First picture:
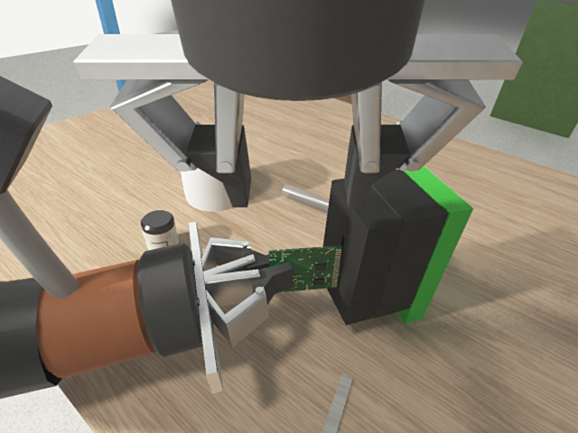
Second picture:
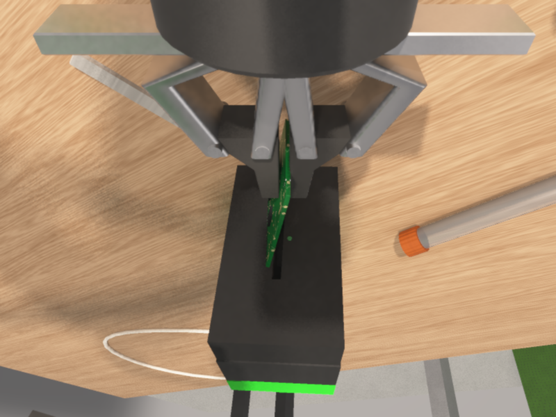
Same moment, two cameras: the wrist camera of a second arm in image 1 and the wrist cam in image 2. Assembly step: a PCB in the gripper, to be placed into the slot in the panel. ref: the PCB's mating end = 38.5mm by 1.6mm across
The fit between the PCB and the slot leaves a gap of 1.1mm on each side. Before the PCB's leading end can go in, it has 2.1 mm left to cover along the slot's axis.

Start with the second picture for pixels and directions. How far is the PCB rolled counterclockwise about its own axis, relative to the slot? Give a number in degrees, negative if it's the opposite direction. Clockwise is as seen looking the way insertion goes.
3
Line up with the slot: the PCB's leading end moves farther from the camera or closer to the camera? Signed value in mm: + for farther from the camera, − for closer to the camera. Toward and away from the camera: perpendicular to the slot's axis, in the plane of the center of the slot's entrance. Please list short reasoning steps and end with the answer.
The second picture: leading end at [268, 229], slot at [279, 238]
The first picture: leading end at [339, 267], slot at [339, 258]
Let g be the gap along the axis, d the offset away from the second picture's camera, and s the offset to the right in the second picture
s ≈ -4.4 mm
In the second picture it looks 4.3 mm out along the axis: 0.54 g + 0.84 d + 0.02 s = 4.3
In the first picture it looks 1.7 mm out along the axis: 0.93 g + 0.25 d + 0.28 s = 1.7
Solving: g = 2.1 mm, d = 3.9 mm
Answer: -3.9
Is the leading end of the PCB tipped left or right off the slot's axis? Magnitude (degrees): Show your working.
Leading end at [268, 229]
30 mm back along its center line: [279, 186]
If it were straight, that would be at [263, 186]
The difference has a component of 15.6 px right
At about 2.56 px/mm, that's 15.6 / 2.56 = 6.1 mm
Its tail end leans asin(6.1 / 30) = 12° that way, so its leading end points left
Answer: left, 12°
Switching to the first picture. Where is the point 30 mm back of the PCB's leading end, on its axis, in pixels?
[295, 270]
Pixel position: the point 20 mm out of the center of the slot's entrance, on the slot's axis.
[312, 264]
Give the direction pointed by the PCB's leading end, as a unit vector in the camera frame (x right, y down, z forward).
[0.99, -0.05, 0.13]
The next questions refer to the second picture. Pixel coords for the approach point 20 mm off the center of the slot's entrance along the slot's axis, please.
[277, 211]
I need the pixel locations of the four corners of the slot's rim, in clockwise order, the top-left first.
[277, 202], [285, 202], [280, 279], [271, 279]
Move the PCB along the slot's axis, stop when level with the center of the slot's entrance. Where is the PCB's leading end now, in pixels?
[268, 232]
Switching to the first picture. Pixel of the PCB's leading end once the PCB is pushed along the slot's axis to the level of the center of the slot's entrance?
[342, 266]
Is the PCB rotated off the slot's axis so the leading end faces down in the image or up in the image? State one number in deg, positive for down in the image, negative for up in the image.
8
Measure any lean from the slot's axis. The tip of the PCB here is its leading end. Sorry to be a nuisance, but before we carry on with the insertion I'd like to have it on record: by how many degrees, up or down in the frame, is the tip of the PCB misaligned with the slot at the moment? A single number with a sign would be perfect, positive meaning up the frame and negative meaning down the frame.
-8°
